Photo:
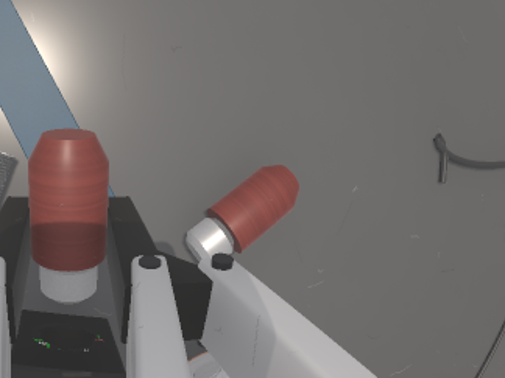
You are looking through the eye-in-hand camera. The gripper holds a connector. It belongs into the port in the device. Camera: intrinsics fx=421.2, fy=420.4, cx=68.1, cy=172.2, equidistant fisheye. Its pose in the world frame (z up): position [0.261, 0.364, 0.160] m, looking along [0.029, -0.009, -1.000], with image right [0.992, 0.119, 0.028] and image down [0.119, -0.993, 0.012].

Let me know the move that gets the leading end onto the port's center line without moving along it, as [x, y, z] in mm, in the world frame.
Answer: [1.2, 0.0, 1.1]
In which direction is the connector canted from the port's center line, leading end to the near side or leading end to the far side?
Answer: Far side
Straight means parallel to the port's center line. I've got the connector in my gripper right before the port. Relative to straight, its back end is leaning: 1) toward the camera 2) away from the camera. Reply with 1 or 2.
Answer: 1
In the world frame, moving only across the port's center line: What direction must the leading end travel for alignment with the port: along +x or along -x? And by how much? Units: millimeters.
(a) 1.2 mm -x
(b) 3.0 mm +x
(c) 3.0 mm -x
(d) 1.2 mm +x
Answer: d
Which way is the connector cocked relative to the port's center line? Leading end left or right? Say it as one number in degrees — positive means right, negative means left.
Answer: 6
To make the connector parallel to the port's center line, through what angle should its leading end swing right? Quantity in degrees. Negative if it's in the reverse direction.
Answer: -6
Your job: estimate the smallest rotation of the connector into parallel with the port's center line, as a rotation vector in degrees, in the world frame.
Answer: [-17, 0, -7]
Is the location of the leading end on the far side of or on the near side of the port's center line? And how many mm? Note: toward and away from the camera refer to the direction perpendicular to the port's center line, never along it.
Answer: 1.0 mm to the far side
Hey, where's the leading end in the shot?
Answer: [68, 292]
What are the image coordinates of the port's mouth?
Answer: [67, 336]
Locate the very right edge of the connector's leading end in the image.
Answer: [88, 293]
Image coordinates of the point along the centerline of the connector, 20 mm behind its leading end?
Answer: [68, 233]
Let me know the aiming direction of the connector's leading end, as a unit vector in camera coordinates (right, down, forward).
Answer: [0.00, 0.95, 0.31]
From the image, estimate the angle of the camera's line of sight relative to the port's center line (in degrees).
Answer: 67
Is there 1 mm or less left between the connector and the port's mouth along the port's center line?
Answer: No
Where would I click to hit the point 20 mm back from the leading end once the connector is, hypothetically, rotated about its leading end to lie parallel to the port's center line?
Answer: [76, 228]
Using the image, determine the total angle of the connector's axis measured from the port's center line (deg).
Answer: 19
